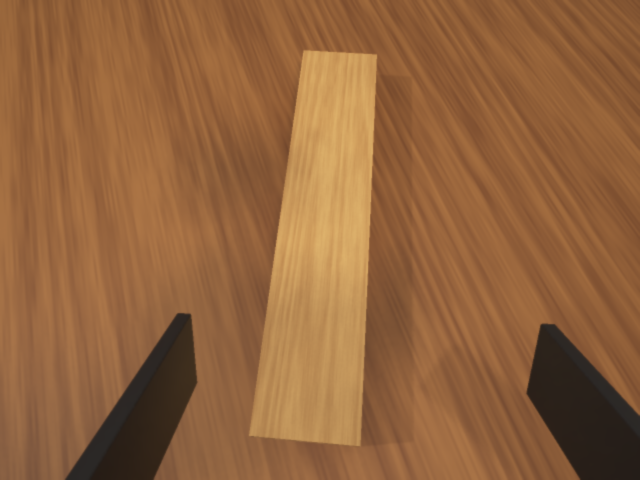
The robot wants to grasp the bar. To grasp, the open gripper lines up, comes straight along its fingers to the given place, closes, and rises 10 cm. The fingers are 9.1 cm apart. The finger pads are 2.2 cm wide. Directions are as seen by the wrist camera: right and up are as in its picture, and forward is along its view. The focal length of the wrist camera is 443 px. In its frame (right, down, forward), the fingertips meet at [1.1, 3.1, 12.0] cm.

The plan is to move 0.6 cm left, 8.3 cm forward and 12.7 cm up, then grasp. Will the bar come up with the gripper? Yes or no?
No

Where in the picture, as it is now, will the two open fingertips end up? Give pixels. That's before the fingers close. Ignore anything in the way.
[232, 27] and [431, 30]

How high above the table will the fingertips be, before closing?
7.6 cm

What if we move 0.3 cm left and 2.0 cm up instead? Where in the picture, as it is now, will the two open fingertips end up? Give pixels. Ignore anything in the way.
[185, 276] and [521, 285]

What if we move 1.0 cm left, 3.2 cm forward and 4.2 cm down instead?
[193, 446] and [458, 456]

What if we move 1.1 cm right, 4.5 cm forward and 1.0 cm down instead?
[258, 345] and [502, 352]
